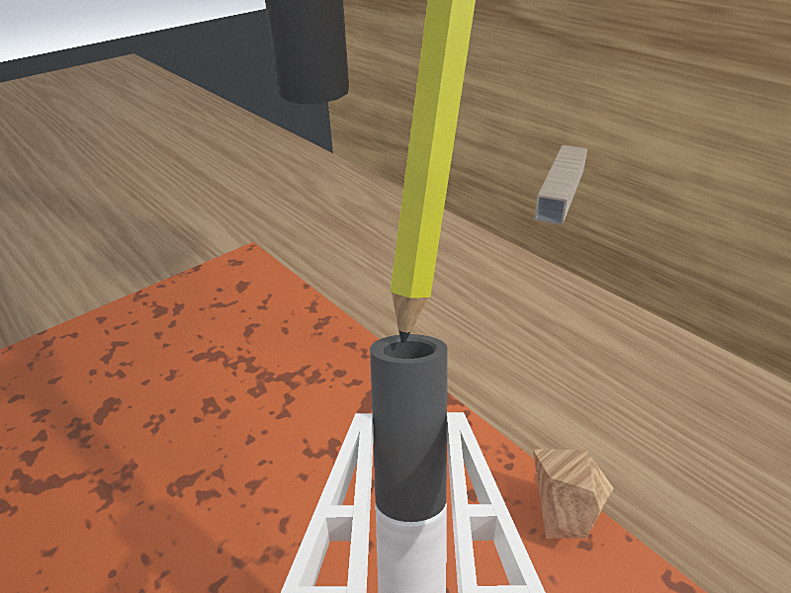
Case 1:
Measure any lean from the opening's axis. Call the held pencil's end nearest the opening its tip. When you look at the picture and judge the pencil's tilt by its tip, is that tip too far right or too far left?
The tip is too far left.
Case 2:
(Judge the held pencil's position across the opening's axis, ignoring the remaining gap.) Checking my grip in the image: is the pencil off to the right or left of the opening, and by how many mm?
Left, 1.2 mm
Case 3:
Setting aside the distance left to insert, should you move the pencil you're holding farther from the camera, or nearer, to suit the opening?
Nearer
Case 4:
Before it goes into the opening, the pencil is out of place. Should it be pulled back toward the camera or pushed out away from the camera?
Pulled back
